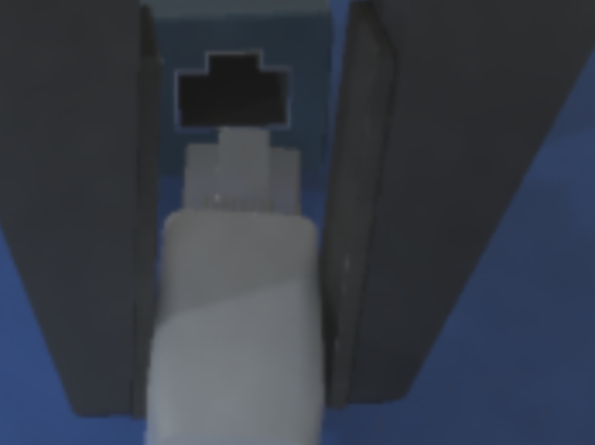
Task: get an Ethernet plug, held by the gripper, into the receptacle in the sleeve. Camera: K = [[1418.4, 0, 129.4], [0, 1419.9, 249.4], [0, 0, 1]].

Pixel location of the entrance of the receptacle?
(233, 99)
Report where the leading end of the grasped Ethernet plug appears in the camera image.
(241, 170)
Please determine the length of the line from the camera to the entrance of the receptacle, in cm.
16.0 cm
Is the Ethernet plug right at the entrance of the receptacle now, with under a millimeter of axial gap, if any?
no
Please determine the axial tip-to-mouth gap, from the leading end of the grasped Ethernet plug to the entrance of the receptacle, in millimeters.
11 mm
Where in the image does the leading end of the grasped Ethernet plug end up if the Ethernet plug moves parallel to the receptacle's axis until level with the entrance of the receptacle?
(233, 112)
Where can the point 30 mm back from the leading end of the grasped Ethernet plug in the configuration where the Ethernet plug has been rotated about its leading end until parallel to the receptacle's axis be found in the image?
(267, 361)
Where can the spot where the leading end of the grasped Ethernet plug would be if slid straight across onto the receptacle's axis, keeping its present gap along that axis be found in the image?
(241, 157)
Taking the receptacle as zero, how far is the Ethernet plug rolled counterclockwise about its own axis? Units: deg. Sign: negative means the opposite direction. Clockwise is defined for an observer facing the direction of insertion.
-3
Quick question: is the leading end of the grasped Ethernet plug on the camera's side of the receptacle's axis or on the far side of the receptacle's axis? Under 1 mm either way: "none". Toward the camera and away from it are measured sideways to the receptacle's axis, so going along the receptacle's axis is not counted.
far side
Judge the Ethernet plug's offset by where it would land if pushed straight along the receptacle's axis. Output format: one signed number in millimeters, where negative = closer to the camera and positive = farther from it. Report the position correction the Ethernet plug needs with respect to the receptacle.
-2
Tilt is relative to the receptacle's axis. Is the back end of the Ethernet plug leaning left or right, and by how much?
Left, 6°
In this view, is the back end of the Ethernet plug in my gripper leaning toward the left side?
Yes
